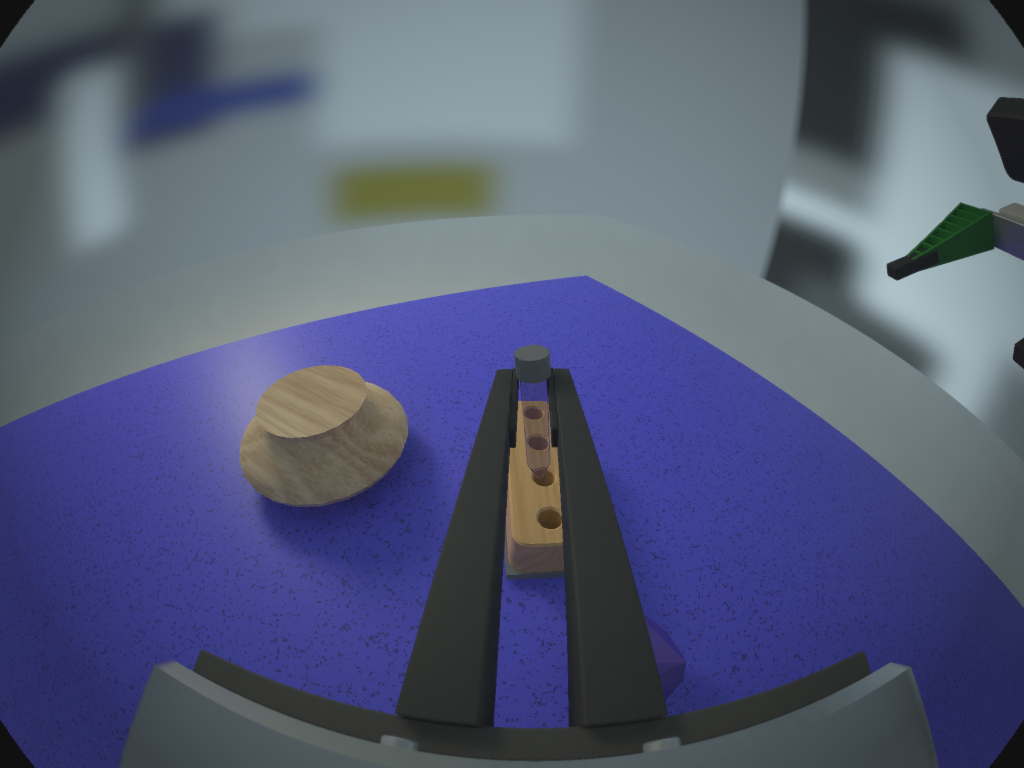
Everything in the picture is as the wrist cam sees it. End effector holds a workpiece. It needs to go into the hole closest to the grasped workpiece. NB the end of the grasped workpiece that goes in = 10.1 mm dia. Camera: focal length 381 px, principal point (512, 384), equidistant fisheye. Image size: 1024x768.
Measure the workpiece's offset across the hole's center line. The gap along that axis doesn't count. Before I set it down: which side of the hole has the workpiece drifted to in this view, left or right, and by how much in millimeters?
Left, 9 millimeters
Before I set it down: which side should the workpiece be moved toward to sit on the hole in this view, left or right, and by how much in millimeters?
Right, 9 millimeters
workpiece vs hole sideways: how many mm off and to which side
9 mm, left
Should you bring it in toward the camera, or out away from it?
Out away from it
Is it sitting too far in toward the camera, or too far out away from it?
Too far in toward the camera
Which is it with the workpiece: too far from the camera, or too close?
Too close to the camera, 3 mm.
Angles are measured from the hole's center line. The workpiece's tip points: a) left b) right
b
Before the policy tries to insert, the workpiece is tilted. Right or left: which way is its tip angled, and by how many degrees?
Right, 9.4 degrees
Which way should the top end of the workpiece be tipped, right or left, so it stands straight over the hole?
It should be tipped right.
